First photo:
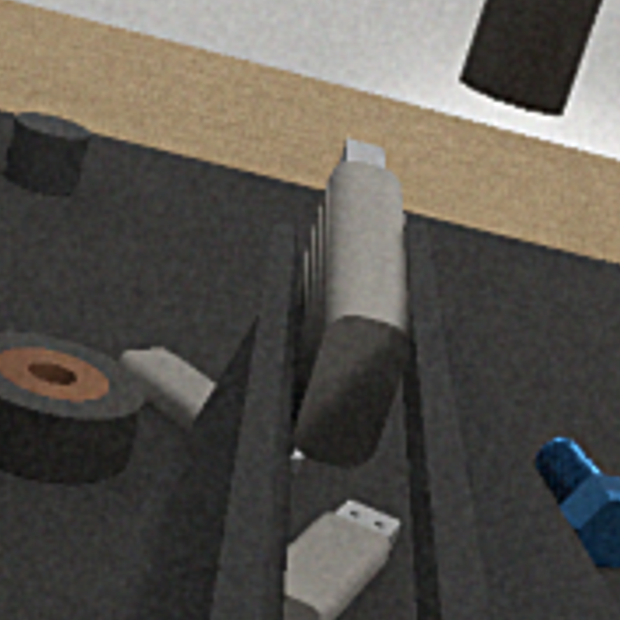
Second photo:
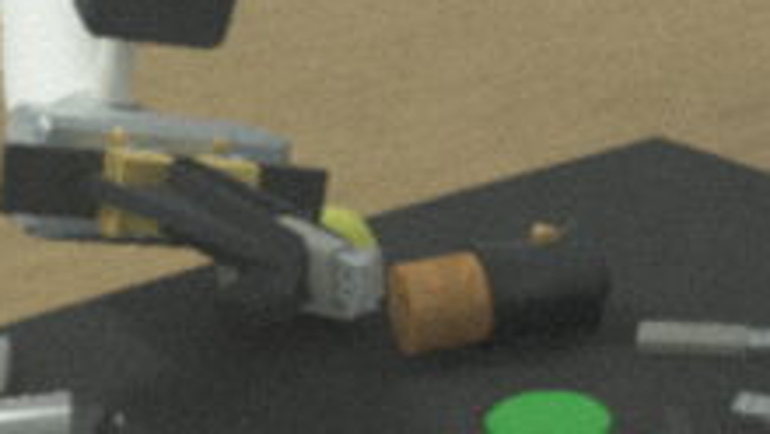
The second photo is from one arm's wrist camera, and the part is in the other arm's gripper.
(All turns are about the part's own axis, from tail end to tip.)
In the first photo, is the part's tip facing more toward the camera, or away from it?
away
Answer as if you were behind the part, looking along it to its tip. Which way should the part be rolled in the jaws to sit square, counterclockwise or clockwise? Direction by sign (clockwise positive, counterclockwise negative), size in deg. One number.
-17
